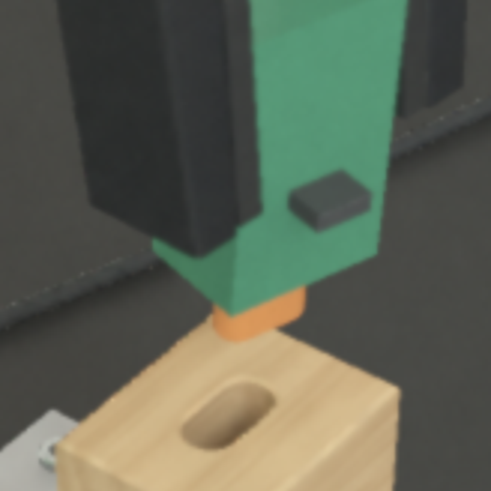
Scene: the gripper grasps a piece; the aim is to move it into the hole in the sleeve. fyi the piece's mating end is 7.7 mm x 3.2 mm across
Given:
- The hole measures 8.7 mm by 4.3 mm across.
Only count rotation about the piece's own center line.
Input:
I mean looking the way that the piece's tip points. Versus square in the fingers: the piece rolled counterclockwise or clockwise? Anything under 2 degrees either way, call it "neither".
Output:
Clockwise
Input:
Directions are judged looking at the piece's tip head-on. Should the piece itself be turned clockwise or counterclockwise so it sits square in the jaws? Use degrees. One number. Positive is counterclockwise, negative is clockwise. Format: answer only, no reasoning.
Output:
-9
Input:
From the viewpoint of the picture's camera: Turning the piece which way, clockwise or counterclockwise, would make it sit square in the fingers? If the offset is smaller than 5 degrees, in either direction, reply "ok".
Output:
Counterclockwise
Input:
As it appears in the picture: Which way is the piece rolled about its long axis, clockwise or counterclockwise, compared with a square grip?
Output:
Clockwise
